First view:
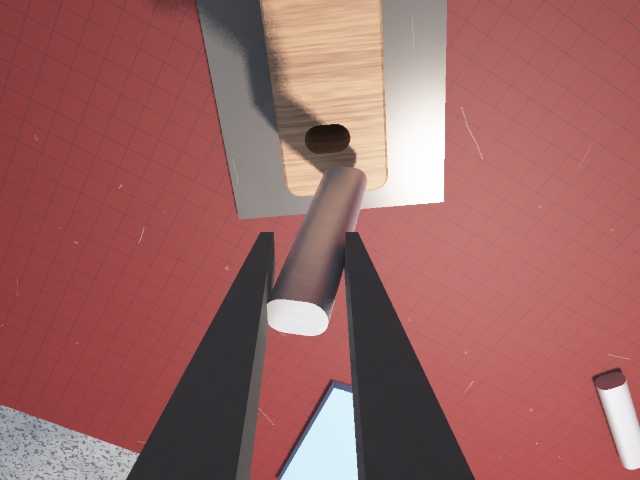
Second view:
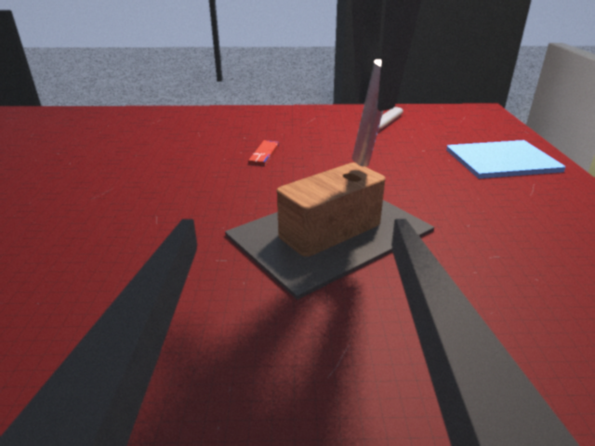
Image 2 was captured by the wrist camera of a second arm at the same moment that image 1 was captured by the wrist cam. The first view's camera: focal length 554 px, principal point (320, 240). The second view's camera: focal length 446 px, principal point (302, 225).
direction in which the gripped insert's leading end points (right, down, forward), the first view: [0.19, -0.53, 0.83]
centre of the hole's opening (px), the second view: (351, 177)
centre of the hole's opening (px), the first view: (327, 139)
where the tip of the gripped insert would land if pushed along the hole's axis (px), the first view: (344, 171)
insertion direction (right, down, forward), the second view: [0.00, 0.85, 0.53]

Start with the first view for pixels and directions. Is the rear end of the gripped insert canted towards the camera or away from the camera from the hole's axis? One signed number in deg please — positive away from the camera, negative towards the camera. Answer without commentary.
1
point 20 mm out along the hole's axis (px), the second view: (353, 150)
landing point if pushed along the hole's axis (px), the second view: (359, 170)

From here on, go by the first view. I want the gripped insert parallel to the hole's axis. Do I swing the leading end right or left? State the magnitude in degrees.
left, 11°

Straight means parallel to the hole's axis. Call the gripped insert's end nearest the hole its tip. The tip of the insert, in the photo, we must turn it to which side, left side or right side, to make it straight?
left
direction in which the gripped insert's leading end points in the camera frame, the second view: [-0.13, 0.75, 0.65]
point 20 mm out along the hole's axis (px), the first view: (328, 162)
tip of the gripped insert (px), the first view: (344, 180)
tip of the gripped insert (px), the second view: (360, 161)

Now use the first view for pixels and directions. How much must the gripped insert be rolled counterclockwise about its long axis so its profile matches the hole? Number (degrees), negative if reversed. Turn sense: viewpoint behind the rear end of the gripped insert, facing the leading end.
6

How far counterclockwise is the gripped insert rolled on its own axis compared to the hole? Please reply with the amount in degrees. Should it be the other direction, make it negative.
-6

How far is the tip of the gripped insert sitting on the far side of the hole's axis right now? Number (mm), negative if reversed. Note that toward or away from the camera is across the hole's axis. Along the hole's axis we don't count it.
11.8

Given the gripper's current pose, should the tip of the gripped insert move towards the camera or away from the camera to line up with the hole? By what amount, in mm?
towards, 11.8 mm
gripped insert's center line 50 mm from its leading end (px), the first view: (314, 265)
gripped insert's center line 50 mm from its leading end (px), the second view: (376, 95)

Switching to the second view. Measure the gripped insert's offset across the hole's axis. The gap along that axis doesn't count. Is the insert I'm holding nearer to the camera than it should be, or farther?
It's farther than it should be.

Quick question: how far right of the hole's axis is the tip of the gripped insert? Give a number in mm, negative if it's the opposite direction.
5.2

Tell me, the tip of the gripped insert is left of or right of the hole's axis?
right
